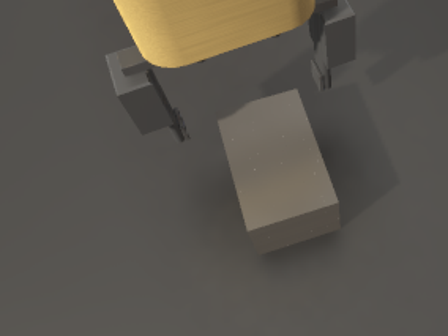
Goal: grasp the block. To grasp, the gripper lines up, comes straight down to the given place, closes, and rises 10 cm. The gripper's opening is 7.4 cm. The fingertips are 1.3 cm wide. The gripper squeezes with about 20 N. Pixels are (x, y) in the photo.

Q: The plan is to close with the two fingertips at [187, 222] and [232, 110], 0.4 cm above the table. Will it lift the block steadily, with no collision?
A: No.
